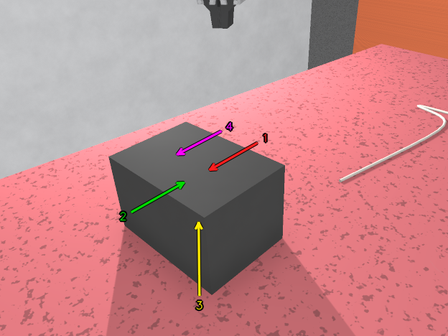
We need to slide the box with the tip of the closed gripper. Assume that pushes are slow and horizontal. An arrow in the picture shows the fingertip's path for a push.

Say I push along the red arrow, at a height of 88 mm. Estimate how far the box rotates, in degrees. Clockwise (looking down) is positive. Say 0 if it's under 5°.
21
